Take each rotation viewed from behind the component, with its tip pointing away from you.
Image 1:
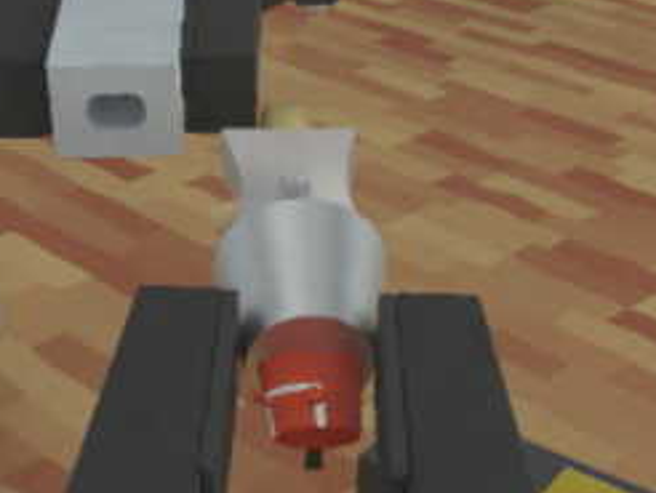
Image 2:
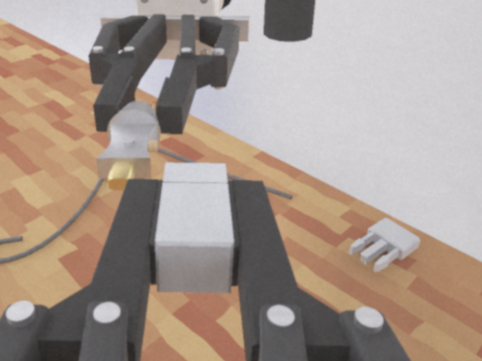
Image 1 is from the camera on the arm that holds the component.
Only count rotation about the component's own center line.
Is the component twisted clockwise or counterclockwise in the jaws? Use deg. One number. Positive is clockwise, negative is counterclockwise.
0
